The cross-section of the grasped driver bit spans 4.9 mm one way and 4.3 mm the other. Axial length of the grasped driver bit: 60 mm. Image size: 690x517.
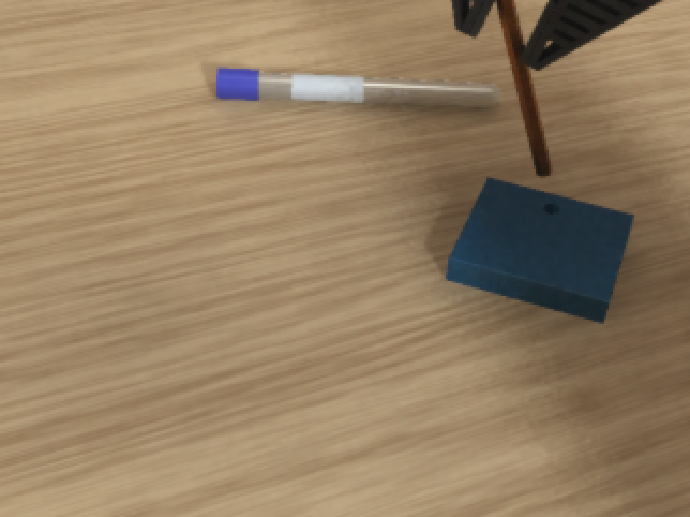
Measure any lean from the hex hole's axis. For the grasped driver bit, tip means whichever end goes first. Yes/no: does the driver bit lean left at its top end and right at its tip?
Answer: yes
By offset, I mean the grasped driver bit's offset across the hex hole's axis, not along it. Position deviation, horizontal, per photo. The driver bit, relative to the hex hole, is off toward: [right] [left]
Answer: Left
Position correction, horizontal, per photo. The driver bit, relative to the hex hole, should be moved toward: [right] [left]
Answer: Right
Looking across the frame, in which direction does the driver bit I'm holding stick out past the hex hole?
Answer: To the left.
